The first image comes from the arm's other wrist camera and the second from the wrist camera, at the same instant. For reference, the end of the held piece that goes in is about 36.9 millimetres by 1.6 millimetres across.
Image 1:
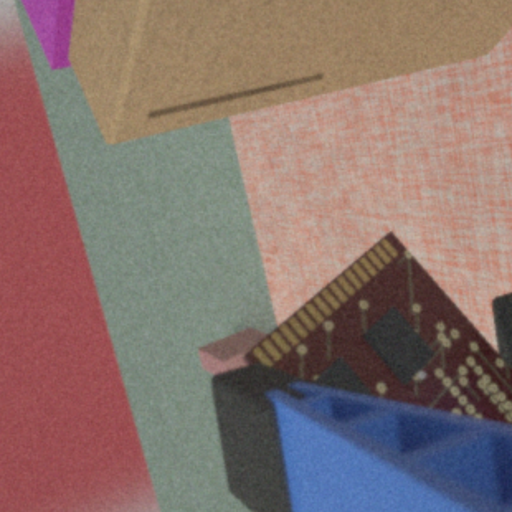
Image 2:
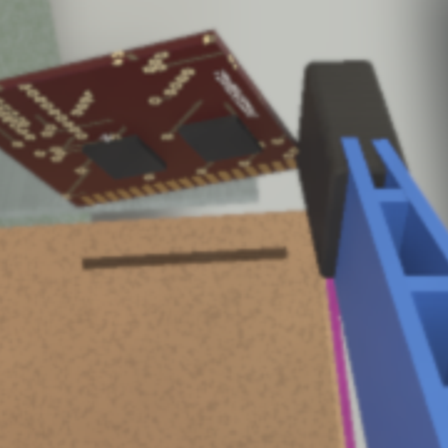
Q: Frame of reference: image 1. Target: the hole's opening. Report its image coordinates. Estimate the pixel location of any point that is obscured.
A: (242, 94)

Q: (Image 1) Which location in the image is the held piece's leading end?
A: (321, 289)

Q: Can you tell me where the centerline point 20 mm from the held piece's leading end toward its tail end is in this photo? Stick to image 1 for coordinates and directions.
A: (401, 382)

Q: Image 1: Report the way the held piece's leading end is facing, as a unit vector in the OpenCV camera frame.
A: [-0.65, -0.76, 0.10]

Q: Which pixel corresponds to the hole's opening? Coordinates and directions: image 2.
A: (183, 258)

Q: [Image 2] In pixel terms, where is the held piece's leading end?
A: (189, 184)

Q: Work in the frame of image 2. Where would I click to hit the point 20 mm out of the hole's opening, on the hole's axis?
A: (171, 220)

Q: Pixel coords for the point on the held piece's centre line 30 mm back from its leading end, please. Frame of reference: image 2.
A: (102, 100)

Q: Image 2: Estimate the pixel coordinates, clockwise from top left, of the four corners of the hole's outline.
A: (82, 257), (286, 246), (287, 259), (82, 270)

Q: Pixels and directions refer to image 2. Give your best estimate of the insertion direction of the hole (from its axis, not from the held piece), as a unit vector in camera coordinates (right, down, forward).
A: [0.16, 0.53, 0.83]

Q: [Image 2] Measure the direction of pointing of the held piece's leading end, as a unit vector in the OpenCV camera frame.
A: [0.43, 0.49, 0.76]

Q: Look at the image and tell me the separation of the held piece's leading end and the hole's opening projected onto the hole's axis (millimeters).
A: 40 mm

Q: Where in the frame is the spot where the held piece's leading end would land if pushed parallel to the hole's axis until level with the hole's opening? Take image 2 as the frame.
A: (209, 267)

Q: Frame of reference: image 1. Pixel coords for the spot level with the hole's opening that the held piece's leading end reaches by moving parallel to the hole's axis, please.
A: (222, 93)

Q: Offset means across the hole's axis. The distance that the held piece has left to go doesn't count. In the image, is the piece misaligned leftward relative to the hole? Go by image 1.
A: Yes

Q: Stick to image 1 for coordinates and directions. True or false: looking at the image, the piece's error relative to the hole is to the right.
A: False

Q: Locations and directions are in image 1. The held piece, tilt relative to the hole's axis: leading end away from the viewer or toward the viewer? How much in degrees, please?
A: Toward, 9°

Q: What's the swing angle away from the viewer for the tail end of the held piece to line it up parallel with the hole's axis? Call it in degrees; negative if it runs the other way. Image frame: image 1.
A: -9

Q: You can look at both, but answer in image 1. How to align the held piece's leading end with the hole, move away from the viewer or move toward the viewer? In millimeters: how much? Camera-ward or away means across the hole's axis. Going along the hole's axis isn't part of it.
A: Away, 4 mm

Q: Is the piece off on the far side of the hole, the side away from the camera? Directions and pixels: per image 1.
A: No

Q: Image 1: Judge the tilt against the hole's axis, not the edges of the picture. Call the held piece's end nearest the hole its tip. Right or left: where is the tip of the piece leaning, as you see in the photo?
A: left

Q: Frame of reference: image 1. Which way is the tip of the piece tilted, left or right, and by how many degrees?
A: Left, 14 degrees

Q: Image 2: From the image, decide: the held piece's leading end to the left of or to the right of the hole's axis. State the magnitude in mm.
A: Right, 4 mm

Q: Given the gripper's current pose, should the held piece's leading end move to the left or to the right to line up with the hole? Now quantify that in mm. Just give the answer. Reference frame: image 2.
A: Left, 4 mm

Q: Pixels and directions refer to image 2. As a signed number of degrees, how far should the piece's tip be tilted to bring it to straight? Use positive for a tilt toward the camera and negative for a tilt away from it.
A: -4°
